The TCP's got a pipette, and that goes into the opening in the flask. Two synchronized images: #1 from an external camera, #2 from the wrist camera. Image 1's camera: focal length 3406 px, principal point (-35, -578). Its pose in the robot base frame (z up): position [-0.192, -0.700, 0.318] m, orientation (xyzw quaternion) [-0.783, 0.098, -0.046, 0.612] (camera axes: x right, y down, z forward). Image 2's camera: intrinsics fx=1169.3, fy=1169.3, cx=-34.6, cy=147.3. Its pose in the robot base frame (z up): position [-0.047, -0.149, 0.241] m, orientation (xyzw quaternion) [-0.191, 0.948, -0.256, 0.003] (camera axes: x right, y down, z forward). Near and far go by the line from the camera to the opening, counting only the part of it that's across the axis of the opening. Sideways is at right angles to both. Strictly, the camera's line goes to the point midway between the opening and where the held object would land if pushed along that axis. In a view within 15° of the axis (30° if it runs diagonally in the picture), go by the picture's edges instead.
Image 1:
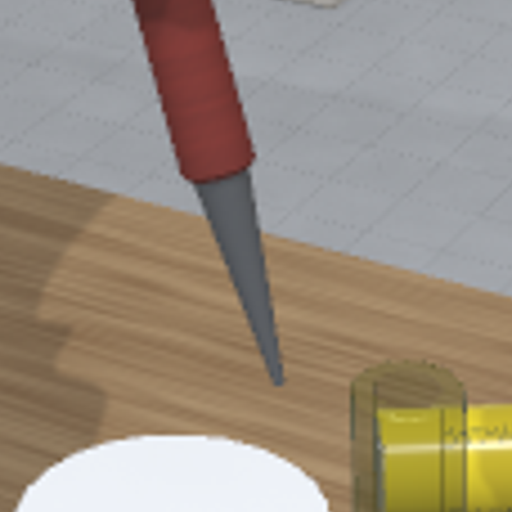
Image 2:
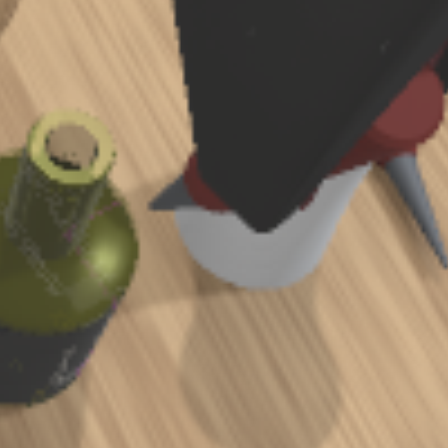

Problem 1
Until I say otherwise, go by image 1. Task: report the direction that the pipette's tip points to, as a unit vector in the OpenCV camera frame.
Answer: [0.27, 0.96, 0.01]
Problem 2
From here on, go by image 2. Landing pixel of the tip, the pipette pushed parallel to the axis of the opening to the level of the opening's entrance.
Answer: (152, 207)
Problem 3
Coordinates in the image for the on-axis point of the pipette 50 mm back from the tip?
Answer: (259, 159)
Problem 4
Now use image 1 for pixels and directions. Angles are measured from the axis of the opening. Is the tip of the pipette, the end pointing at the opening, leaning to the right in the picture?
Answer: Yes
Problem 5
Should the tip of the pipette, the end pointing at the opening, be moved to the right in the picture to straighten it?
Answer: No
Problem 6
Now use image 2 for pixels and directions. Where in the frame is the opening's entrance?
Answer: (71, 146)
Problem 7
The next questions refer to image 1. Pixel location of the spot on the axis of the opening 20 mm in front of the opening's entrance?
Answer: (405, 267)
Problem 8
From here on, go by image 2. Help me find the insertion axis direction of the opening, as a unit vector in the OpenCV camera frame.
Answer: [-0.09, 0.49, 0.87]
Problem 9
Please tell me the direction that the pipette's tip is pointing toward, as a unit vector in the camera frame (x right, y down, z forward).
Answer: [-0.15, 0.18, 0.97]
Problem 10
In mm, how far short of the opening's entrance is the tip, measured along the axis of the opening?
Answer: 0.4 mm
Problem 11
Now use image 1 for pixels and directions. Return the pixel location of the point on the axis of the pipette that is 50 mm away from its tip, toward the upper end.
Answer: (189, 64)
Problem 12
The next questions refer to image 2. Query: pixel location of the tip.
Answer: (153, 206)
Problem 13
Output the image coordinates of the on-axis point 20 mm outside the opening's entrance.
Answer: (91, 90)
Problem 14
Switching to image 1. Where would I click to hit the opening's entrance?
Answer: (408, 388)
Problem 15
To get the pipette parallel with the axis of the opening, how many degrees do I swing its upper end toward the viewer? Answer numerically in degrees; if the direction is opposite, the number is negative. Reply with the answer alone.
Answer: 12
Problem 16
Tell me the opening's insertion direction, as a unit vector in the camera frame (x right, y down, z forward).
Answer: [0.05, 0.97, 0.25]
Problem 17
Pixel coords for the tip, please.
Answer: (279, 384)
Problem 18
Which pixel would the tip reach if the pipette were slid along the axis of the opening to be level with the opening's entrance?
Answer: (279, 386)
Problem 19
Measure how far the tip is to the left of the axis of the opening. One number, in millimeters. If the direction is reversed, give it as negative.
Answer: 19.2
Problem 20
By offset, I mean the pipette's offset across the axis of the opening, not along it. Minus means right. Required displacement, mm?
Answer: -19.2 mm
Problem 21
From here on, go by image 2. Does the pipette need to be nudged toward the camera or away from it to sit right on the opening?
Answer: Away from it
